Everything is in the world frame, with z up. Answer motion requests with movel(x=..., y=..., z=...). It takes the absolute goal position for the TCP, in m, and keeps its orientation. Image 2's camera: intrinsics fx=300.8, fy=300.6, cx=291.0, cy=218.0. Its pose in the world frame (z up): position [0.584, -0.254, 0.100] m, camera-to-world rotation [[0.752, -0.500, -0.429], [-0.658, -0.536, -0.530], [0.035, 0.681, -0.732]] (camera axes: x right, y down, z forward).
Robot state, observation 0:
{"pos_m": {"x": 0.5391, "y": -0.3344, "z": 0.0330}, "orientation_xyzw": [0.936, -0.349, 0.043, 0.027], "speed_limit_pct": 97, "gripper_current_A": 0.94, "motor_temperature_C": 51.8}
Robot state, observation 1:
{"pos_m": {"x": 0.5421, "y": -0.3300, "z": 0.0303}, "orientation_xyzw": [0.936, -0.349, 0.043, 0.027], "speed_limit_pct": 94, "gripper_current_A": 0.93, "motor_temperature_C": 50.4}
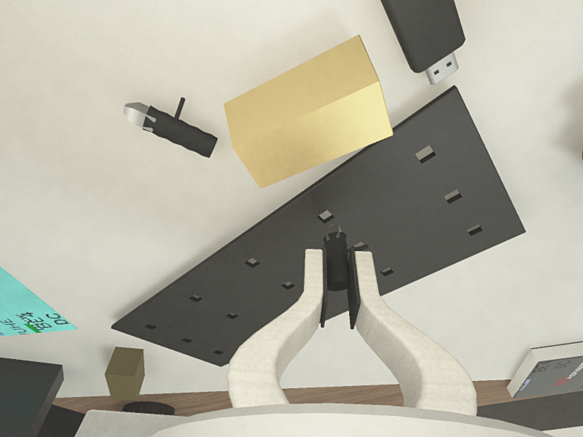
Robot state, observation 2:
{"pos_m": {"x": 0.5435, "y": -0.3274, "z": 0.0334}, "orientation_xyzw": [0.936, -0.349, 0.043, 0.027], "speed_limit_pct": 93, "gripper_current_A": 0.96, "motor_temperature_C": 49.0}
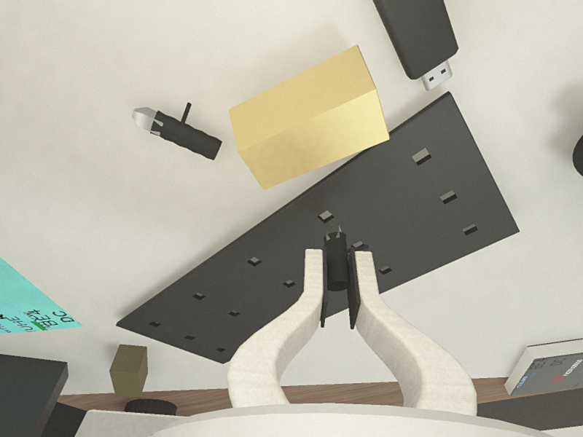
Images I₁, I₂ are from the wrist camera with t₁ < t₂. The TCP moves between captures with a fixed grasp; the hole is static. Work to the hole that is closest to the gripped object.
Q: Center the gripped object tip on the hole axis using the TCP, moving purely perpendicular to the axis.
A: movel(x=0.5400, y=-0.3284, z=0.0334)
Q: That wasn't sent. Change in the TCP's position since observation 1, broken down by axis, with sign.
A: {"x": 0.0014, "y": 0.0026, "z": 0.0031}
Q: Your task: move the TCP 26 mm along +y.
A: movel(x=0.5435, y=-0.3014, z=0.0334)
